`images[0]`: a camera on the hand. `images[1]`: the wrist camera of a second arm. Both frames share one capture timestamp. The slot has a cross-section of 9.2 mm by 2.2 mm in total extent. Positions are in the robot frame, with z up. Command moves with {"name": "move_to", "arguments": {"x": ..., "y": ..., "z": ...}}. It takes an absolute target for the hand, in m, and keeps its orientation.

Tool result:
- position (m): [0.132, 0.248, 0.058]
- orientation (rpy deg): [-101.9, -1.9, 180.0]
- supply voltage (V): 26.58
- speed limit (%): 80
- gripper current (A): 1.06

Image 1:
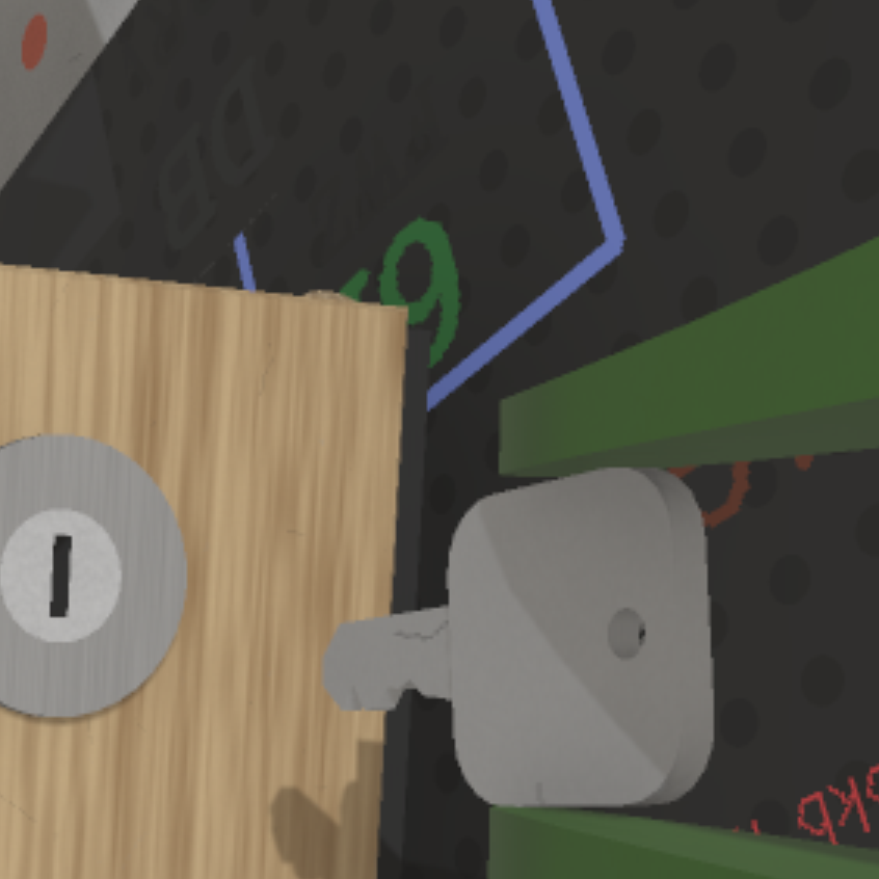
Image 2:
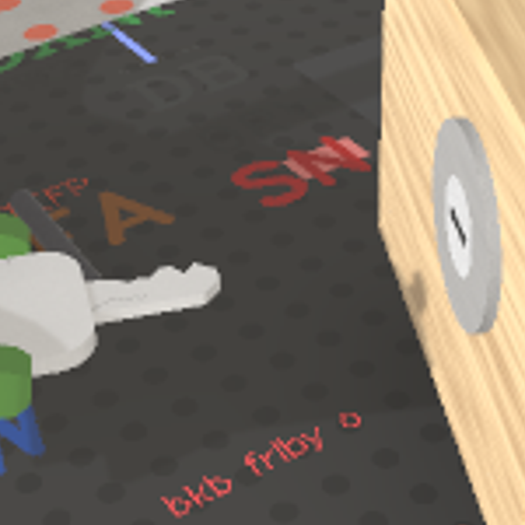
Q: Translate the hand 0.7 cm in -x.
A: {"name": "move_to", "arguments": {"x": 0.125, "y": 0.248, "z": 0.058}}
